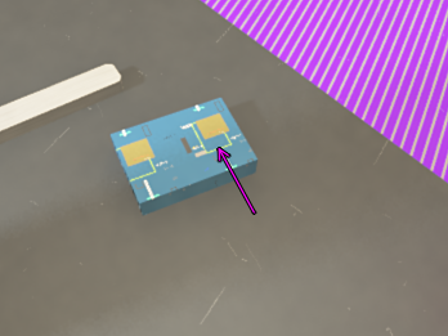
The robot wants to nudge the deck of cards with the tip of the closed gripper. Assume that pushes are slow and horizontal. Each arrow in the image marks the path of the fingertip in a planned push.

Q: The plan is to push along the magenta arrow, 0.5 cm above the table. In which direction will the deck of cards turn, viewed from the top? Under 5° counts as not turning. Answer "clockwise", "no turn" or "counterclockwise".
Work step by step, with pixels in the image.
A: The push goes from (254, 212) to (219, 149).
In the image, it goes mostly up.
The center of mass is at (183, 153).
The push's line passes right of the center of mass.
Pushing up, right of the center of mass, turns it counterclockwise.
Answer: counterclockwise
